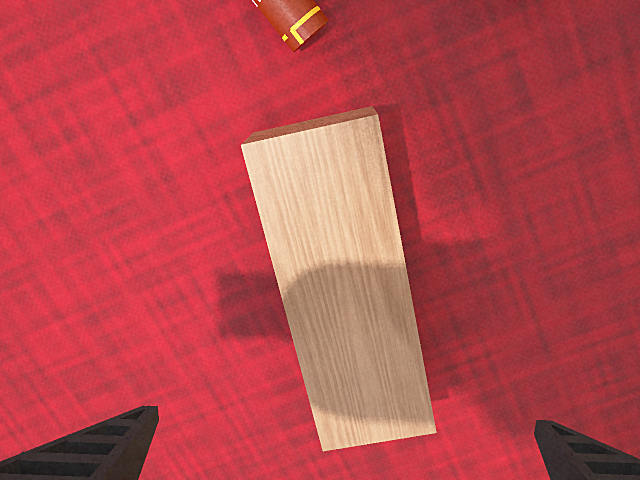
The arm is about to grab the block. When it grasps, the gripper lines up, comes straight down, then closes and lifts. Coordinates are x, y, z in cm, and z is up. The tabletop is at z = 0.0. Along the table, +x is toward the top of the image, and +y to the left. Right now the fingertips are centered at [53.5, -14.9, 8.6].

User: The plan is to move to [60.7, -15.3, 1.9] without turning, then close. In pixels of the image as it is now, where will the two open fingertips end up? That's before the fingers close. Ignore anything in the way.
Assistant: [210, 107] and [505, 115]

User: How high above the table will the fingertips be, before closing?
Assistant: 1.9 cm

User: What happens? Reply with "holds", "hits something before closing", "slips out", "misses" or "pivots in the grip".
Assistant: slips out

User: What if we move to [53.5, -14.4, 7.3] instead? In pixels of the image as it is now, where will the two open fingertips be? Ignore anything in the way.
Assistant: [155, 382] and [500, 395]

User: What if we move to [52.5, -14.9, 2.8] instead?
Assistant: [209, 336] and [476, 345]
